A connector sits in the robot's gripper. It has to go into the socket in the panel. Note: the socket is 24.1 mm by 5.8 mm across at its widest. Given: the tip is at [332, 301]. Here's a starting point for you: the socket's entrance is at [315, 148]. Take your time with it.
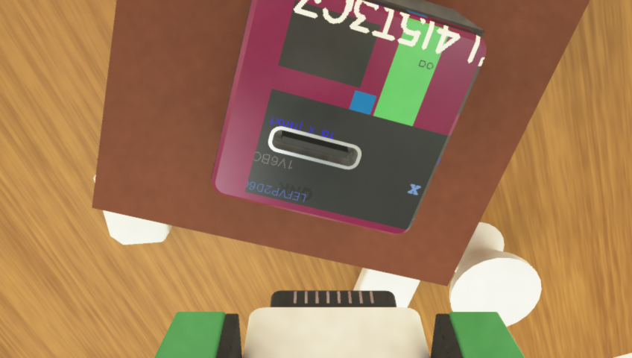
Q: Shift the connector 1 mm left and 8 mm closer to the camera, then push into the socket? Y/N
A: No. Turn the connector 16° clockwise, as seen from its tail end. Then make that move, and guide it straight in.

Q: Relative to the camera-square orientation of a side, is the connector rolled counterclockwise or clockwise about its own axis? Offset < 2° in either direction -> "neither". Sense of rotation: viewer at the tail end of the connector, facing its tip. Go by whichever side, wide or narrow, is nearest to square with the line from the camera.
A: clockwise
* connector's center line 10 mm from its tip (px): [334, 338]
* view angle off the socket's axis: 24°
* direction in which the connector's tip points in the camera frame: [0.00, -0.45, 0.89]
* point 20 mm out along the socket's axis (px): [317, 182]
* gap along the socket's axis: 54 mm
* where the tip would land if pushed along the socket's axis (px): [321, 173]
